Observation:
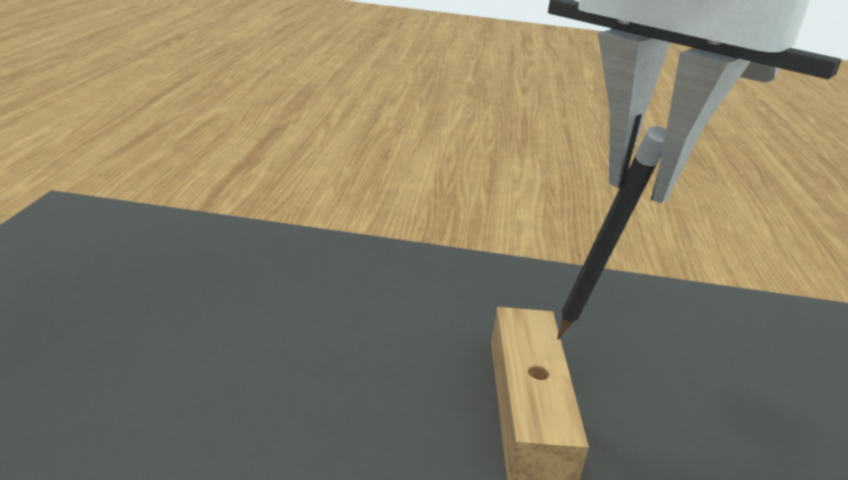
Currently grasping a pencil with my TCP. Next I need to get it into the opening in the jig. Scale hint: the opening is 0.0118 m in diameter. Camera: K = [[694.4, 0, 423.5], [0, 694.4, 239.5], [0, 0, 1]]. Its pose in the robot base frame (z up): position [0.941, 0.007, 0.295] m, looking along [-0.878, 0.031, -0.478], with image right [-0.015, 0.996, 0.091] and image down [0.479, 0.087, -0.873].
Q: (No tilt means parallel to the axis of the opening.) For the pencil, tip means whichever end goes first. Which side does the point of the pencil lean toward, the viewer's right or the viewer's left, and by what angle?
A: The viewer's left, 8°
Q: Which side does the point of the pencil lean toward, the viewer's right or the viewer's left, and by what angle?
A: The viewer's left, 8°
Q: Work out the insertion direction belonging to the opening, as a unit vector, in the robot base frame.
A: [0.00, 0.00, -1.00]
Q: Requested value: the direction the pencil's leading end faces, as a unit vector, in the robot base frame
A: [-0.33, -0.05, -0.94]
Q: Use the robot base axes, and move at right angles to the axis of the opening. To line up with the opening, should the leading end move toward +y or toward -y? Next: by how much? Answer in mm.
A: -y, 7 mm
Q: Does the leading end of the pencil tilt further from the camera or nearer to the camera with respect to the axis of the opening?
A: Further
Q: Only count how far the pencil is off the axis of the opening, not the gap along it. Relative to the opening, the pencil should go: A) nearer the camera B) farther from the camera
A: A
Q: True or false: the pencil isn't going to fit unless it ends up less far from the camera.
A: True
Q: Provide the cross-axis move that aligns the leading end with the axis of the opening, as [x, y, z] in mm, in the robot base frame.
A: [1.0, -6.6, 0.0]
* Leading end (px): (557, 339)
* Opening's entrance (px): (538, 372)
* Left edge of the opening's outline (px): (528, 369)
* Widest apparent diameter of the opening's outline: 22 px
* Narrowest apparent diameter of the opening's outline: 13 px
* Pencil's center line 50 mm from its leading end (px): (585, 281)
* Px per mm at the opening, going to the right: 1.8
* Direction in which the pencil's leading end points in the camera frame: [-0.13, 0.66, 0.74]
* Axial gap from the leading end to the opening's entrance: 22 mm
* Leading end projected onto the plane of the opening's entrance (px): (550, 371)
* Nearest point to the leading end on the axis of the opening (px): (545, 339)
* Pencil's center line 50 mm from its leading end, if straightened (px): (576, 259)
